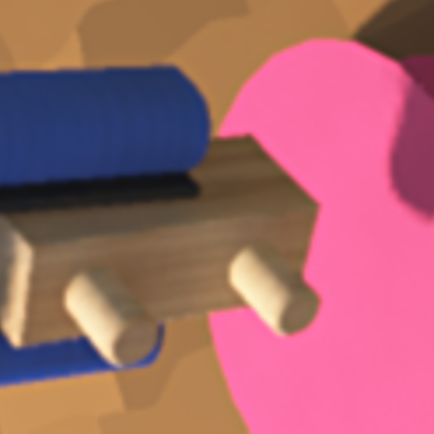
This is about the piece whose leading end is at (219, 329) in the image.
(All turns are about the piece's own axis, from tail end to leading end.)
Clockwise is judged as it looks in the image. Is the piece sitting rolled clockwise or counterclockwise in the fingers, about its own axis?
Counterclockwise

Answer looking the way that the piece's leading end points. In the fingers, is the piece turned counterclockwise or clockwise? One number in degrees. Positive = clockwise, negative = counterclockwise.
2.5
